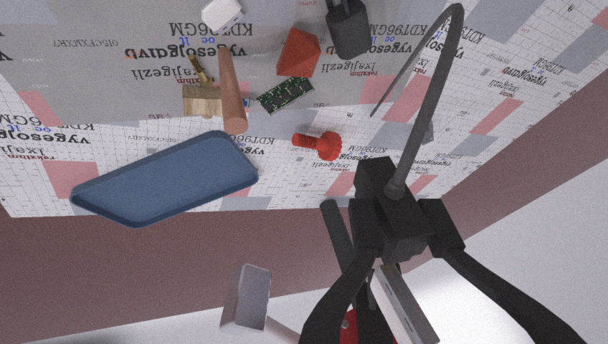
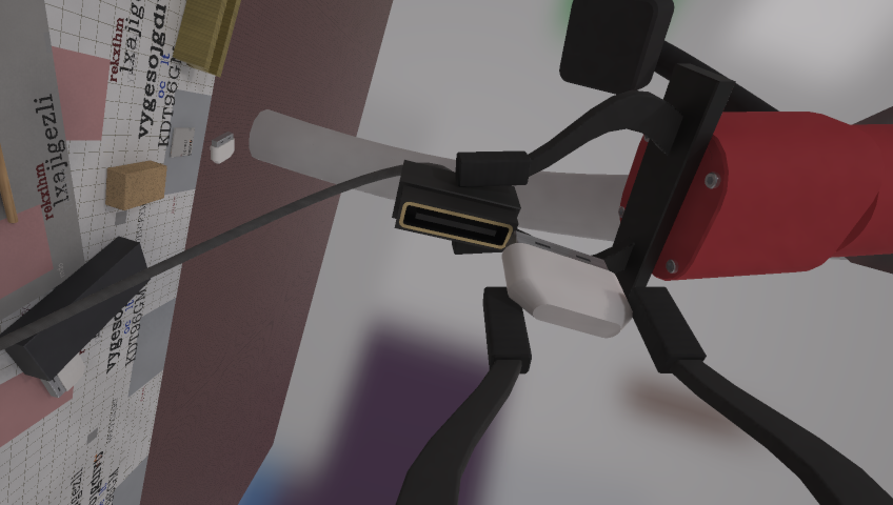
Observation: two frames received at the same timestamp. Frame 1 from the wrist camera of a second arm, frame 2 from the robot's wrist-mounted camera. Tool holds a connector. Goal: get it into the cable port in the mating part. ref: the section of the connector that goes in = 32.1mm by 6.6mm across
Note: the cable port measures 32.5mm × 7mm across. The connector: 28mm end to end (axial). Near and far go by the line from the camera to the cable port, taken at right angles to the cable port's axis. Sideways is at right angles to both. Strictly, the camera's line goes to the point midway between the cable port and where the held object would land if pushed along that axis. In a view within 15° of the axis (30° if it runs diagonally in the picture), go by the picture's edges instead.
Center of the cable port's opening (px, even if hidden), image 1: (379, 225)
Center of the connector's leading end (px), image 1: (407, 300)
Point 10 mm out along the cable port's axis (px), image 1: (374, 236)
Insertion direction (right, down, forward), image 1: [0.03, -0.68, -0.73]
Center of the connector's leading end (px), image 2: (555, 252)
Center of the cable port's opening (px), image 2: (456, 226)
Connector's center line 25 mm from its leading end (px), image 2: (575, 313)
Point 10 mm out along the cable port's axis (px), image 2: (457, 244)
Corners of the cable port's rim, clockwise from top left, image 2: (407, 204), (510, 228), (502, 246), (402, 224)
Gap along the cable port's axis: 3.9 mm
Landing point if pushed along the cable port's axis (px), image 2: (552, 245)
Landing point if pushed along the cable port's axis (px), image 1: (410, 296)
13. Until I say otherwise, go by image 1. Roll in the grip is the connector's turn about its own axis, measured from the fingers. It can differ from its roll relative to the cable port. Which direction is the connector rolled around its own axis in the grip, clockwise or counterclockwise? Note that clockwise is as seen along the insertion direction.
Clockwise
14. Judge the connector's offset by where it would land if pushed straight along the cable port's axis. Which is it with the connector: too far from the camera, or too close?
Too close to the camera, 20.9 mm.
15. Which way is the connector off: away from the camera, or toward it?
toward
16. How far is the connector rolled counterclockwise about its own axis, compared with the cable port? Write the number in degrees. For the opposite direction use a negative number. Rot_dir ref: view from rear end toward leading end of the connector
-7
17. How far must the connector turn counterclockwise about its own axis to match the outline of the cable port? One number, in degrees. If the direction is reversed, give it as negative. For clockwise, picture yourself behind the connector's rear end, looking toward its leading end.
+7
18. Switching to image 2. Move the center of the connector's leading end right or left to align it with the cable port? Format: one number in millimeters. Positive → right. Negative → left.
-27.9
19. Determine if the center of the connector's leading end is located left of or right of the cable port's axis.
Right
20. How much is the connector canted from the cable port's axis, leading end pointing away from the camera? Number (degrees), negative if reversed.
-5
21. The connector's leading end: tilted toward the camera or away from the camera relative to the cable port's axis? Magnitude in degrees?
Toward, 5 deg
